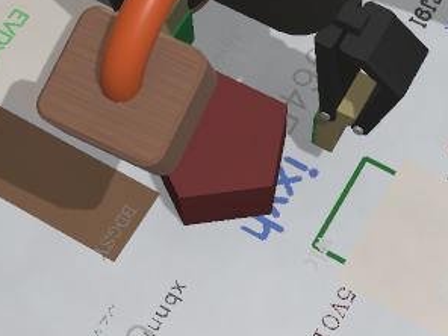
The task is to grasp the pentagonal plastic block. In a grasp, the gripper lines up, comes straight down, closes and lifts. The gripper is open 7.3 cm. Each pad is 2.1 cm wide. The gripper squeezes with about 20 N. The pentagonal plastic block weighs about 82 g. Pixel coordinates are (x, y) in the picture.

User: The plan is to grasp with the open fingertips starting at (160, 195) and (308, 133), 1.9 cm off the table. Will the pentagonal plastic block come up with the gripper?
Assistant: Yes.
